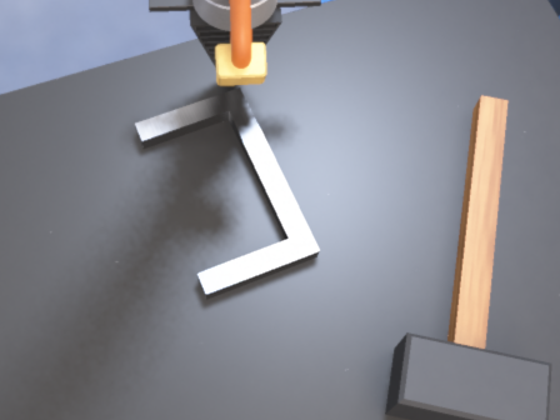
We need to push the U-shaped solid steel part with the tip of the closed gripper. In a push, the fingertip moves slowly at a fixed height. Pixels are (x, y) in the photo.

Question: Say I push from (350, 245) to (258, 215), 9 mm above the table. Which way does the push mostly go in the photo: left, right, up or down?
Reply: left

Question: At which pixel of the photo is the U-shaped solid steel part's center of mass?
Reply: (241, 182)

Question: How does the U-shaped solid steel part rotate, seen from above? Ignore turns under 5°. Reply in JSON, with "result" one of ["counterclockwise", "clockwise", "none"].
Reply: {"result": "clockwise"}
